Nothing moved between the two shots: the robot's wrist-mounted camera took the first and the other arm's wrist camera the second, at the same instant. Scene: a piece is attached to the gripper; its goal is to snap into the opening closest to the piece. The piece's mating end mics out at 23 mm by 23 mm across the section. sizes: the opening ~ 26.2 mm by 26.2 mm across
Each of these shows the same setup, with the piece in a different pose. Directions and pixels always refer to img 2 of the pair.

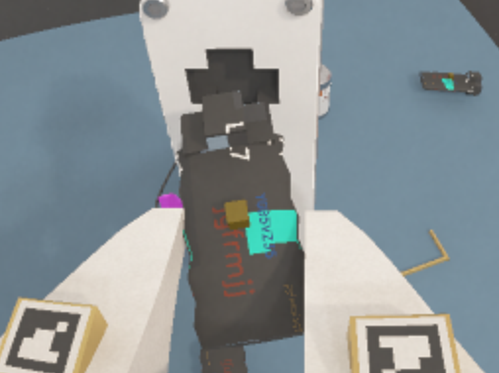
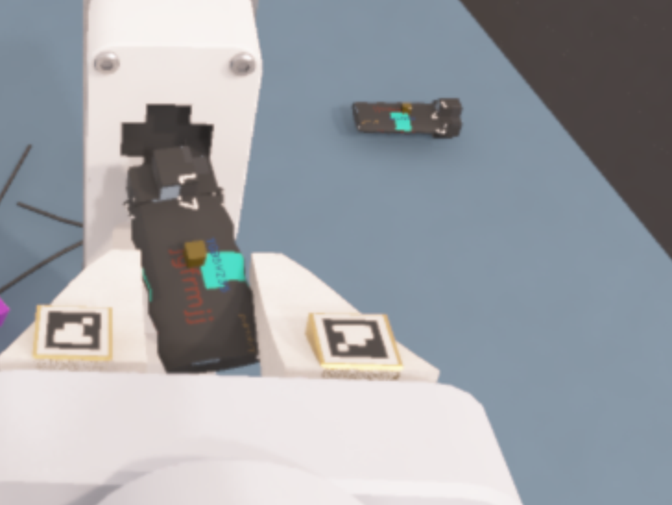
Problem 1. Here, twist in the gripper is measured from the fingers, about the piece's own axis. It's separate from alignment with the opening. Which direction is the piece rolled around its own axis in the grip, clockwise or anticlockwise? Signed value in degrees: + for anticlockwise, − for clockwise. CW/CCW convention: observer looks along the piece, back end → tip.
-1.6

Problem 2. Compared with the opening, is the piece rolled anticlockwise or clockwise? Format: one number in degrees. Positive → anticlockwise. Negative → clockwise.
0.0

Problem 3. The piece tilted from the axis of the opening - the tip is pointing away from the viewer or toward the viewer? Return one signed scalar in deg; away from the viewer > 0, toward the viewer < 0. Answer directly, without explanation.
-16.5

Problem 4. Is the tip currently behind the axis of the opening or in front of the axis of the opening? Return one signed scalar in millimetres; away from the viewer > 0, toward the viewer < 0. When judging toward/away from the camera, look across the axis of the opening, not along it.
+0.2

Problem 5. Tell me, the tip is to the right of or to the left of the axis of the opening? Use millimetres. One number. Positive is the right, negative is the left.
-0.4
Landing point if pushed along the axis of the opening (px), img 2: (165, 141)
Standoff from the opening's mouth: 12.7 mm

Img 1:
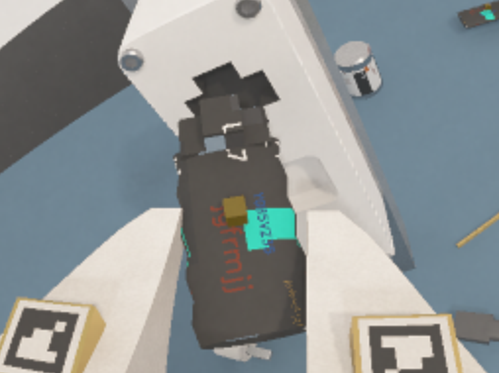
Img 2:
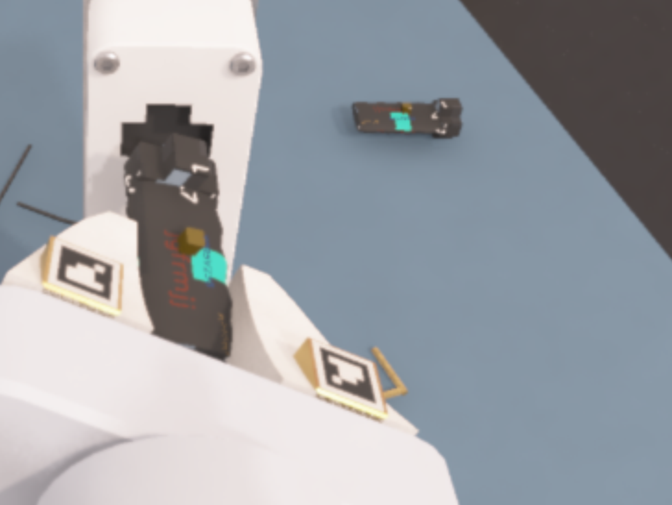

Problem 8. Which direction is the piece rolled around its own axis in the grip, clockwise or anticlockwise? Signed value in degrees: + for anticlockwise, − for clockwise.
-2.0

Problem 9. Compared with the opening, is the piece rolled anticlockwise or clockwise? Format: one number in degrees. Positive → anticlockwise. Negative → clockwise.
-22.7

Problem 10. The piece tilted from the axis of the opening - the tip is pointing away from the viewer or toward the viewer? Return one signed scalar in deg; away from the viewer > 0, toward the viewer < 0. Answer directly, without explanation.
-11.7

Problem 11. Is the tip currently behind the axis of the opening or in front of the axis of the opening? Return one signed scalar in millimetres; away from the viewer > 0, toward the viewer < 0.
-5.0

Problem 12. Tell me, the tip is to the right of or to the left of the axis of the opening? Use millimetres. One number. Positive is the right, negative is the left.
+0.6
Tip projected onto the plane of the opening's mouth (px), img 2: (167, 126)
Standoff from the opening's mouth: 14.6 mm

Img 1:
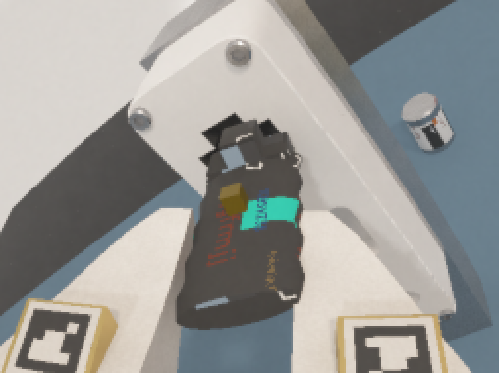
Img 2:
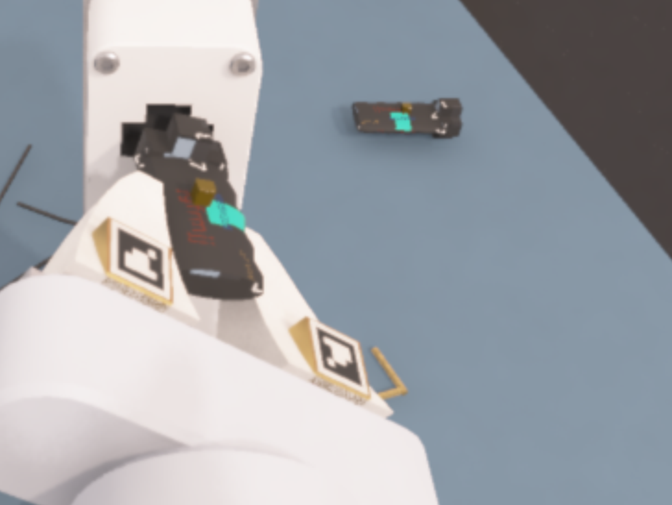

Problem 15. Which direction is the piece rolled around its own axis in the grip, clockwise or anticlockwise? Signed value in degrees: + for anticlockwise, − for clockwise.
+18.9

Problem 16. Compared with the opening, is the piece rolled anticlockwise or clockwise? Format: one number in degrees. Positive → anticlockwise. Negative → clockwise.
-14.9

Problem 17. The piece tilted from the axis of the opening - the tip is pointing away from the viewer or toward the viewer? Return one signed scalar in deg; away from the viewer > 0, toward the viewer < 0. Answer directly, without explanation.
+4.8

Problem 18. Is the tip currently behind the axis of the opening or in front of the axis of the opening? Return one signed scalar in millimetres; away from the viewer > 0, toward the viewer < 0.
+1.3

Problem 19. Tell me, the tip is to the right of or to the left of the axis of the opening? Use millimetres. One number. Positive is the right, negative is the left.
+2.8
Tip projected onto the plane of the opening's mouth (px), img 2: (176, 143)
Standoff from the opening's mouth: 1.8 mm

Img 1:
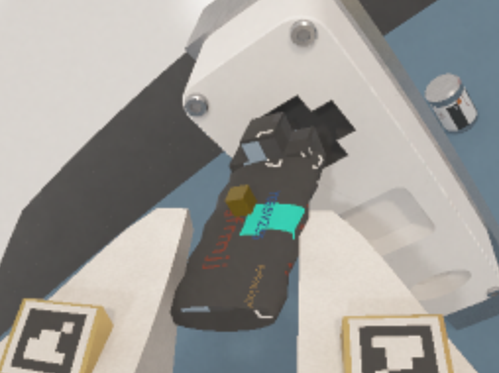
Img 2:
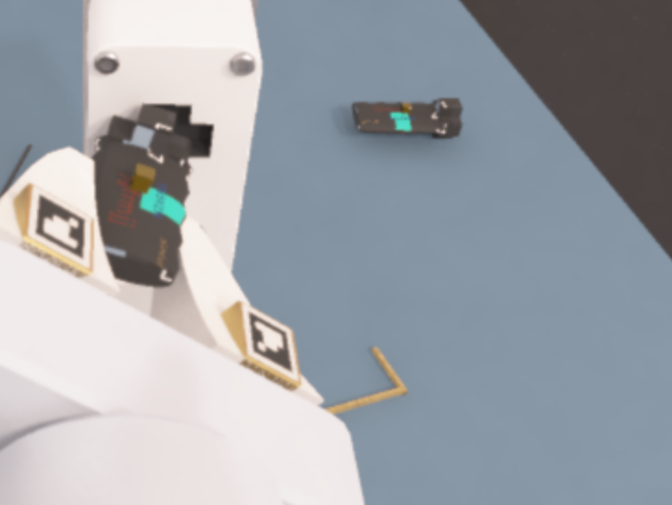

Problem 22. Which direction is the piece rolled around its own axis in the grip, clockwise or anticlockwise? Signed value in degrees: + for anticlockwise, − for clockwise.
+21.4

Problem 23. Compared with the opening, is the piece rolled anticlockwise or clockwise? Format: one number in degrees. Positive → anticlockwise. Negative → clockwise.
-14.6

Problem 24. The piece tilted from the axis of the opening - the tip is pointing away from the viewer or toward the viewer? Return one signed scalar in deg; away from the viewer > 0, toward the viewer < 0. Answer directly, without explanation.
+9.5

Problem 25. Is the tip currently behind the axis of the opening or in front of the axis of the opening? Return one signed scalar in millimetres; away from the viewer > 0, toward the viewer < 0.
-3.4

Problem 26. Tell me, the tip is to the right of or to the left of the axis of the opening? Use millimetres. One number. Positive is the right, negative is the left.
-5.4
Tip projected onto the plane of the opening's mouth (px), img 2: (146, 132)
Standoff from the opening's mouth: 3.6 mm
